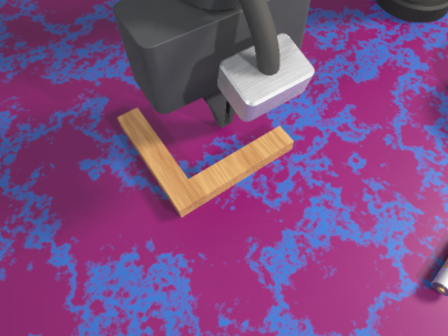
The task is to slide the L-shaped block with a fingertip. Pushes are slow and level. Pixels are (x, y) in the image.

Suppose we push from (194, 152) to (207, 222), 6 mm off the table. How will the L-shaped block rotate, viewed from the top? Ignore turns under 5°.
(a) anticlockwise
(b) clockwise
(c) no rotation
c
